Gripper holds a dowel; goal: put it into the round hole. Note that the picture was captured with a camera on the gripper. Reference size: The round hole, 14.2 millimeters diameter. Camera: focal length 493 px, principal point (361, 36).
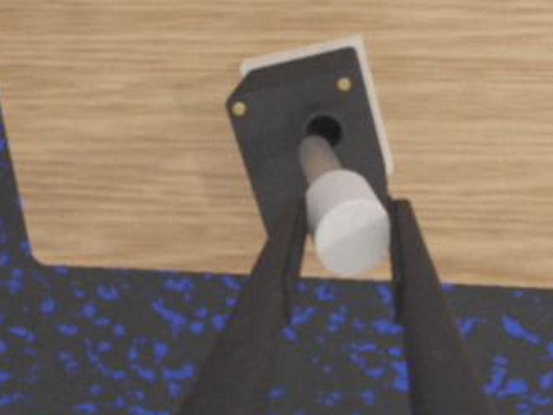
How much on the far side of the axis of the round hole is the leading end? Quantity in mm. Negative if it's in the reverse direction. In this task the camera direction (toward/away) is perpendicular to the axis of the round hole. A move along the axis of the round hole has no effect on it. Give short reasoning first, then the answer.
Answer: Leading end at (313, 149), round hole at (323, 134)
Gap along the axis ≈ 7.9 mm
Pushed straight in, it lands at (315, 140)
Its miss has a component of 8.4 px away from the camera
Scale that way ≈ 2.39 px/mm
Offset = 8.4 / 2.39 = 3.5 mm
Final answer: 3.5
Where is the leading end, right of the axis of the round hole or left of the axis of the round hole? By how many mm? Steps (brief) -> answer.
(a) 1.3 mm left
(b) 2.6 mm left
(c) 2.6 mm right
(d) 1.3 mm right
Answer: Leading end at (313, 149), round hole at (323, 134)
Gap along the axis ≈ 7.9 mm
Pushed straight in, it lands at (315, 140)
Its miss has a component of 6.8 px left
Scale that way ≈ 2.57 px/mm
Offset = 6.8 / 2.57 = 2.6 mm
Final answer: b
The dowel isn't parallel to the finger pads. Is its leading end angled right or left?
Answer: Left
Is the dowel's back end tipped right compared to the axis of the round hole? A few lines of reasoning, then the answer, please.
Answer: Leading end at (313, 149)
50 mm back along its center line: (342, 213)
If it were straight, that would be at (295, 230)
The difference has a component of 42.9 px right
At about 3.61 px/mm, that's 42.9 / 3.61 = 11.9 mm
Its back end leans asin(11.9 / 50) = 14° that way, so its leading end points left
Final answer: Yes
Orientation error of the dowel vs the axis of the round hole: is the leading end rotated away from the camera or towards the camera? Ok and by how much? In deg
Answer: Away, 8 degrees
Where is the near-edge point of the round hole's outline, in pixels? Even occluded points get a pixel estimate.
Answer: (326, 117)
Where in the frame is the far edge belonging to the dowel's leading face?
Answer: (311, 161)
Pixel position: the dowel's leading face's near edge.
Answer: (315, 138)
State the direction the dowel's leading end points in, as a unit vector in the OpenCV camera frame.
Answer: [-0.26, -0.14, 0.96]
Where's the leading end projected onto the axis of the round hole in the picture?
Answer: (321, 142)
